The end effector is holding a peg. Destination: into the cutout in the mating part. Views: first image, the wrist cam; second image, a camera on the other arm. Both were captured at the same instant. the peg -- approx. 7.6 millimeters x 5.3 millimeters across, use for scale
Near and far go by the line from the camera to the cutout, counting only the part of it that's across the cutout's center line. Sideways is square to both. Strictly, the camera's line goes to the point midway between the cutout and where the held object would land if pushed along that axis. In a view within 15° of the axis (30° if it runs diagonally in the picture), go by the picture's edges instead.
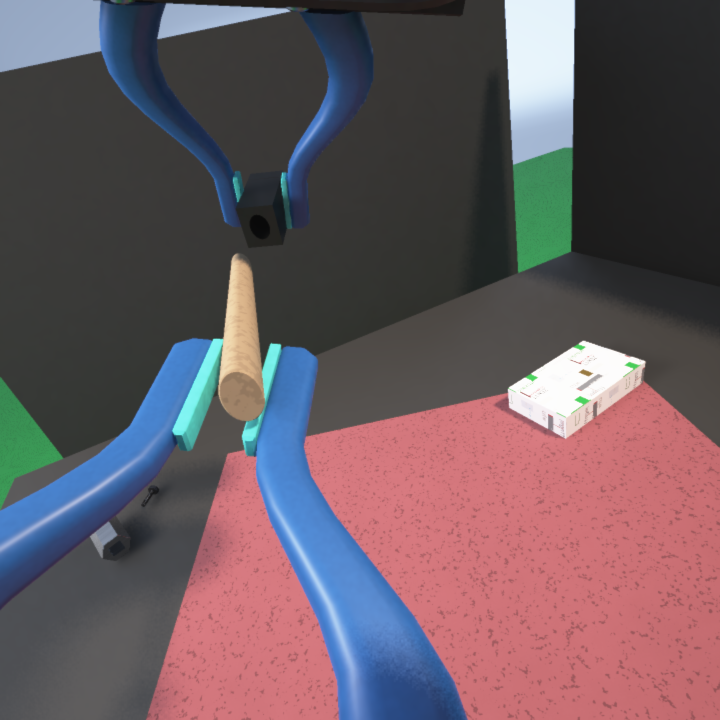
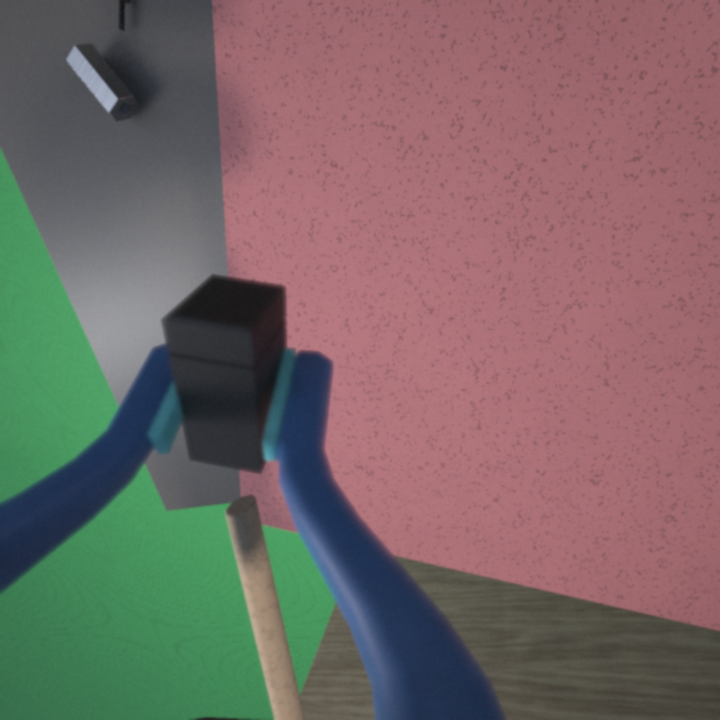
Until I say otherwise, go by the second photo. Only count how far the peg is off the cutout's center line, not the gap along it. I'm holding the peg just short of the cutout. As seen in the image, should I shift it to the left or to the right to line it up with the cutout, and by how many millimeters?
To the right, 1.5 mm

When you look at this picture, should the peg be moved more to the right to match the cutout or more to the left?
right

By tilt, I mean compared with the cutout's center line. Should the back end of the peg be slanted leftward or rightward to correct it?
It should be slanted leftward.

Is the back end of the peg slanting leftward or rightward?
It slants rightward.

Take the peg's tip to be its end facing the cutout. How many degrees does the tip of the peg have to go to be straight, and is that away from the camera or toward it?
25.4°, toward the camera

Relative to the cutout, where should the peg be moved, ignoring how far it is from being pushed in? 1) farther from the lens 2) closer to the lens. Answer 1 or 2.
2

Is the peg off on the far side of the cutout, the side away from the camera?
Yes
